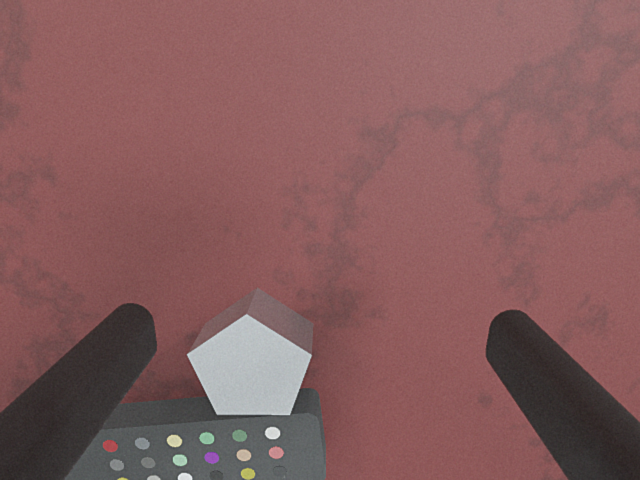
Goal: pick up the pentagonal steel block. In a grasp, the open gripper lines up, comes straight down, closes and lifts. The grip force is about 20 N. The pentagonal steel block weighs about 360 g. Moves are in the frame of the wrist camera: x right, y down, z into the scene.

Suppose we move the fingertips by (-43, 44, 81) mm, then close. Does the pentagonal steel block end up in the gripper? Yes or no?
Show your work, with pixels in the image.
Open fingertips: (140, 383) and (318, 386)
Their height above the table: 14 mm
Way in: clear.
The fingers overlap it by 12 mm from their tips.
Width at the pads: 36 mm
Once gripped, the pads press on it about 20° from head-on.
Weight: about 360 g
Center of mass: (255, 354), 17 mm horizontally from the middle of where it's gripped
The pads can hold that.
Answer: Yes
